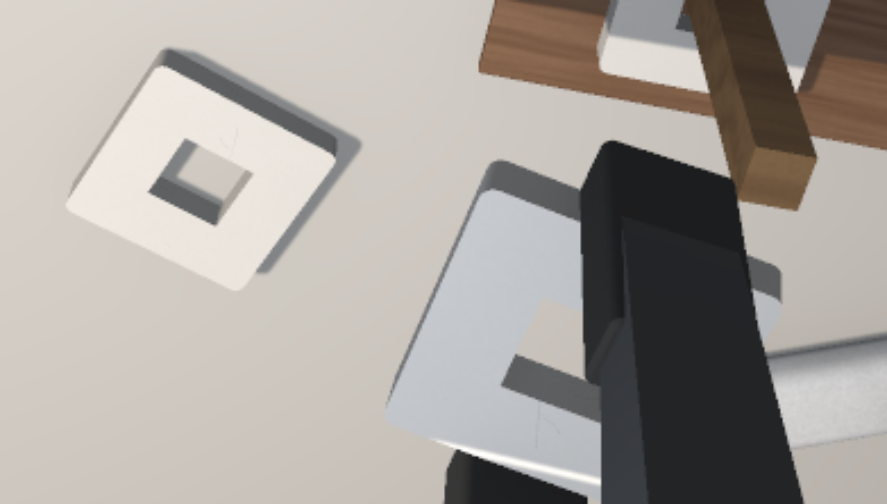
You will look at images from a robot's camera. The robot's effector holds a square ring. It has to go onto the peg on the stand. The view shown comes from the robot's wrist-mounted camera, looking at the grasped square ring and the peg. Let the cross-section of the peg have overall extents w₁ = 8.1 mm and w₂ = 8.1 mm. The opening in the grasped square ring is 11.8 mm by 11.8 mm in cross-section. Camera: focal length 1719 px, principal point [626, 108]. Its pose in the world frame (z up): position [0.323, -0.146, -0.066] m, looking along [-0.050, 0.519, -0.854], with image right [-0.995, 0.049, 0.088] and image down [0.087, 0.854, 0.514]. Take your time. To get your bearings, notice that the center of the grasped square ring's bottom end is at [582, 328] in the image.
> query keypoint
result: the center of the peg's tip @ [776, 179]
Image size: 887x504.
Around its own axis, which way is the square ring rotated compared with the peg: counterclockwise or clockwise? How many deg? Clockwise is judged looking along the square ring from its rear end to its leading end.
Clockwise, 7°
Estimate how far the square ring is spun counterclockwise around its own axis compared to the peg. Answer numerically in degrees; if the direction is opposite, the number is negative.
-7
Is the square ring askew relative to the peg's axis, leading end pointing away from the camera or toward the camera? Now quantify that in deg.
Away, 4°
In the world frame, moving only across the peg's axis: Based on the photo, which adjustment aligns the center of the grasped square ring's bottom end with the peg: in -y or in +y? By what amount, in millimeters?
+y, 10.4 mm
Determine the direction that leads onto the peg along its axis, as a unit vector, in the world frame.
[0.00, 0.00, -1.00]
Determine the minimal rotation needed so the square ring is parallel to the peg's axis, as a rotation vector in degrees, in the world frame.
[-2, -9, 0]
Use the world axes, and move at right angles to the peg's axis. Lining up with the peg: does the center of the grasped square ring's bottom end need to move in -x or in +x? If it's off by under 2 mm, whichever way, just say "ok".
-x
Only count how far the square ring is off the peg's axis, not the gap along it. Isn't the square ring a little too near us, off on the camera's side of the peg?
Yes
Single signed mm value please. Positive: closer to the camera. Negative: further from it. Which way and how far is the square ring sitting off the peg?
13.8
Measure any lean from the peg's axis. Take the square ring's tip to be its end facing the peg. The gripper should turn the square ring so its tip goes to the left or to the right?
So the tip goes to the left.
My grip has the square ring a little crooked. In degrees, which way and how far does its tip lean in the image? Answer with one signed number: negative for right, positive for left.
-9°
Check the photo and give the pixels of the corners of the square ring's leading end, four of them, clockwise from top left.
[493, 153], [786, 268], [663, 486], [390, 385]
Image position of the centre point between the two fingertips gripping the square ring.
[583, 333]
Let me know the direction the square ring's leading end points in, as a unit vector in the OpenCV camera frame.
[0.07, -0.49, 0.87]
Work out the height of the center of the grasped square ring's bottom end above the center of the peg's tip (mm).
38.9 mm
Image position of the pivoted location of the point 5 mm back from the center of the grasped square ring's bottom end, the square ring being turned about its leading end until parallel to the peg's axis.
[586, 360]
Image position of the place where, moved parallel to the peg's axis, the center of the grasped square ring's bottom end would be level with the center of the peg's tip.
[561, 127]
